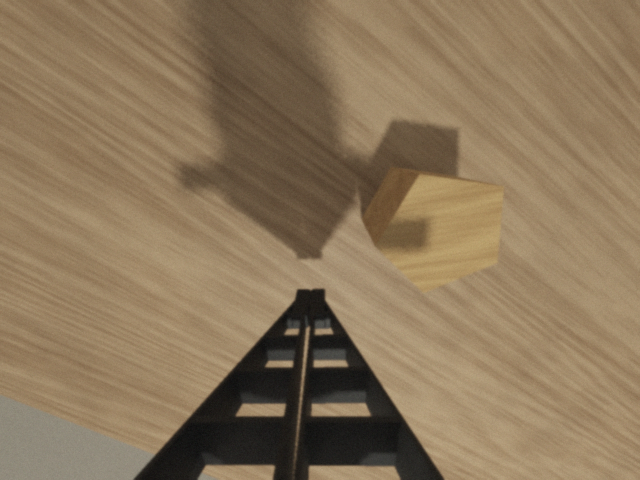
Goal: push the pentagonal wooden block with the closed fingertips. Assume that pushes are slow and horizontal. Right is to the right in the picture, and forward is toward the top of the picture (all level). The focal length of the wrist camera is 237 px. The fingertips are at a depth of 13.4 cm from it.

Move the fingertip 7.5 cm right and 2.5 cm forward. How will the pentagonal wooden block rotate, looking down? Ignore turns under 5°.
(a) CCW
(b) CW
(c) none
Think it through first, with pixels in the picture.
The push goes from [311, 294] to [454, 255].
In the picture, it goes mostly right.
The center of mass is at [423, 221]. Projected to the push's height, it's at [427, 224].
The push's line passes below the center of mass.
Pushing right, below the center of mass, turns it counterclockwise.
Answer: a

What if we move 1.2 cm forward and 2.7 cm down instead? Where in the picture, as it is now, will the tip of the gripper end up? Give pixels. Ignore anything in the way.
[313, 255]
